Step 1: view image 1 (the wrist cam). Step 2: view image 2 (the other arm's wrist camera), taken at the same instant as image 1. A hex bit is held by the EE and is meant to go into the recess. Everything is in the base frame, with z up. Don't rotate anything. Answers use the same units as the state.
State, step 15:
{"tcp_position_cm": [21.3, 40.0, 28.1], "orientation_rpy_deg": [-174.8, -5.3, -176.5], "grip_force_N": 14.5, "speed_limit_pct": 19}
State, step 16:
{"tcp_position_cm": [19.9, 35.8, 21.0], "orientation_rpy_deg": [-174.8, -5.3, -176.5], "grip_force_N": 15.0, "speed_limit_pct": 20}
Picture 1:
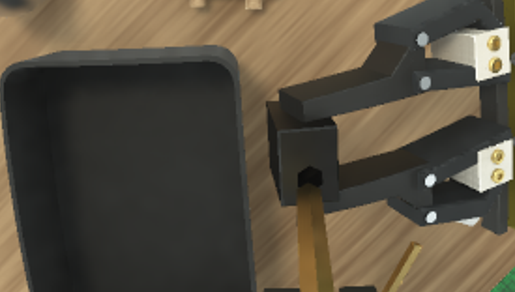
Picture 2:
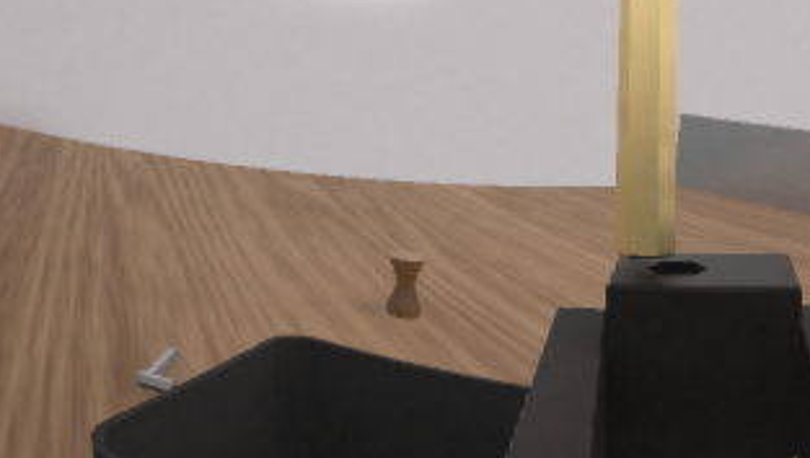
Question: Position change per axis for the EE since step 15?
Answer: [-1.4, -4.2, -7.1]
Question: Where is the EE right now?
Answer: [19.9, 35.8, 21.0]
